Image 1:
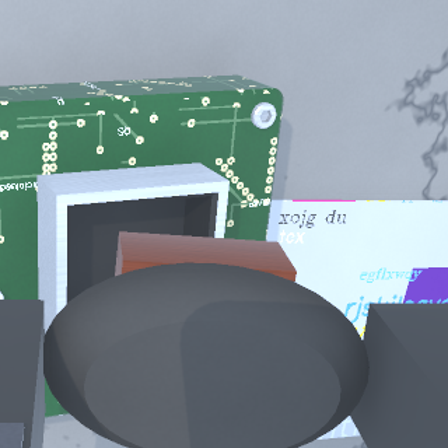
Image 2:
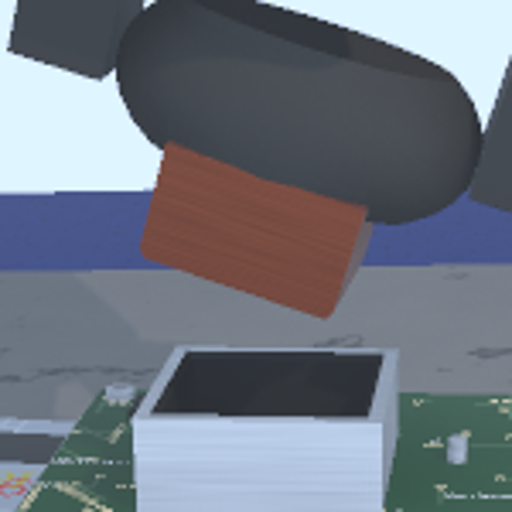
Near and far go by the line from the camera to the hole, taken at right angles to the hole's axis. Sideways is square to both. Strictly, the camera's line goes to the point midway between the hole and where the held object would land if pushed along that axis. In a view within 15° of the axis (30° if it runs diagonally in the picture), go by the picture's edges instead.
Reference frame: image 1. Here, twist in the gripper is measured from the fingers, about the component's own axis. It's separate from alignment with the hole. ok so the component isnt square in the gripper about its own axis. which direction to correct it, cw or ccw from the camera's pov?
ccw
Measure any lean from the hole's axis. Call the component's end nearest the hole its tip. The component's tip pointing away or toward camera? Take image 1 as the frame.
away
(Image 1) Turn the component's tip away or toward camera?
toward
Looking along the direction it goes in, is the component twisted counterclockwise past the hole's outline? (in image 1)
No.
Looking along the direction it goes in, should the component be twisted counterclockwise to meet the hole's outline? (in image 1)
Yes.
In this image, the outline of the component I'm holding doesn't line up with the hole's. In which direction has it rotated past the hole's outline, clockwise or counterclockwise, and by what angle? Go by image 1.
Clockwise, 3°.
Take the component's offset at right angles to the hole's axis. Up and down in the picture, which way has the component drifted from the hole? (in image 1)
Up
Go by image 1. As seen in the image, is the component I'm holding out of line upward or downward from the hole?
upward
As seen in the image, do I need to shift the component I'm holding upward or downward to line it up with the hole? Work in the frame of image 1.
downward
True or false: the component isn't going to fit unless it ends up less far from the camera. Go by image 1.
True
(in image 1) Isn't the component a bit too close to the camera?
No
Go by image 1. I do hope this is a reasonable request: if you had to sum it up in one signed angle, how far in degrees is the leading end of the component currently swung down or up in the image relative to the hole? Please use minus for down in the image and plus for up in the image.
+12°
